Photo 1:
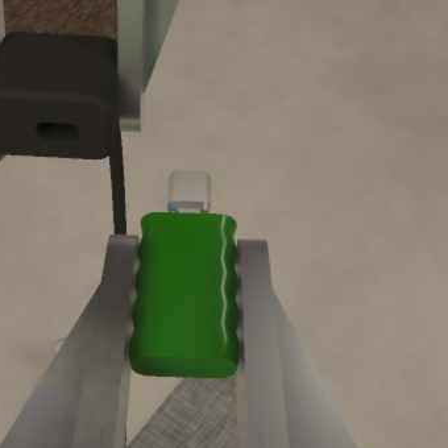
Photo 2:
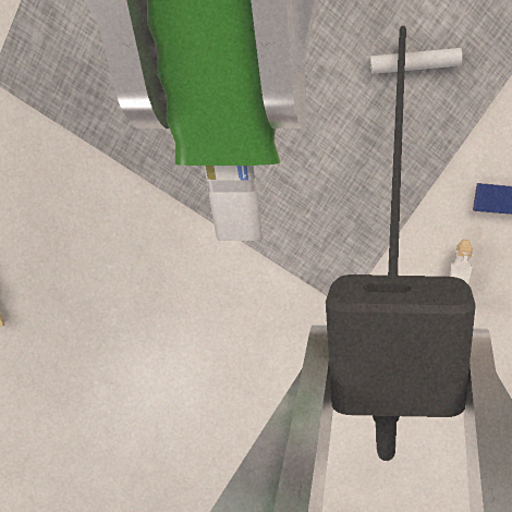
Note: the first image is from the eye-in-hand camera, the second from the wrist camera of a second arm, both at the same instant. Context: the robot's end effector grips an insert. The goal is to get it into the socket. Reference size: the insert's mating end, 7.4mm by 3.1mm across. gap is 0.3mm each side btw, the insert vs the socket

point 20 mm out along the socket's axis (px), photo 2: (387, 161)
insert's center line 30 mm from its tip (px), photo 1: (185, 315)
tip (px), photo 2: (239, 238)
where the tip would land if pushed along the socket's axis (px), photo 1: (191, 152)
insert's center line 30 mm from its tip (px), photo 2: (207, 23)

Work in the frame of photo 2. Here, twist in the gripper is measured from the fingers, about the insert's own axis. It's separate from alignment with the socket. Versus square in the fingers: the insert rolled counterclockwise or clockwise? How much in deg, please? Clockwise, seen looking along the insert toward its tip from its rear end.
0 deg

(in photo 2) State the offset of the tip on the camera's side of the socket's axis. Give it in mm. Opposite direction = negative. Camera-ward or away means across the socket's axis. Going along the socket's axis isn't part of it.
-7.5

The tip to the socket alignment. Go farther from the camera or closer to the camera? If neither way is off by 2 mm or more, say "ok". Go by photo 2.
closer
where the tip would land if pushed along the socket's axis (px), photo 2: (245, 278)

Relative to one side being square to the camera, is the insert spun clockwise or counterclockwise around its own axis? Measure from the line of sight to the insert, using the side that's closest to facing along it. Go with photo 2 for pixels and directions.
clockwise

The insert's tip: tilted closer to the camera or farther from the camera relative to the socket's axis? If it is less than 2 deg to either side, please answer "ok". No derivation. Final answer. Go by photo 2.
closer

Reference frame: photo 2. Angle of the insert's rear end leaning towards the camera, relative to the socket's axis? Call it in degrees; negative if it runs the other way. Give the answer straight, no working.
-3
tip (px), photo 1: (190, 176)
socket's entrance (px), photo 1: (57, 131)

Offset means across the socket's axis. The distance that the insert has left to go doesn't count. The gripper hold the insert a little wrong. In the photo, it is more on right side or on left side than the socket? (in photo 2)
Left side

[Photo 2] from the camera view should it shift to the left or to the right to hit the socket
to the right
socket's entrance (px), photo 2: (386, 287)
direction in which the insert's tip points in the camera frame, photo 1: [0.02, -0.79, 0.62]
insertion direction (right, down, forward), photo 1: [0.04, -0.76, 0.65]

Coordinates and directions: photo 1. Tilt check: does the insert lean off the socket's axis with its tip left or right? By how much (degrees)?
left, 2 deg
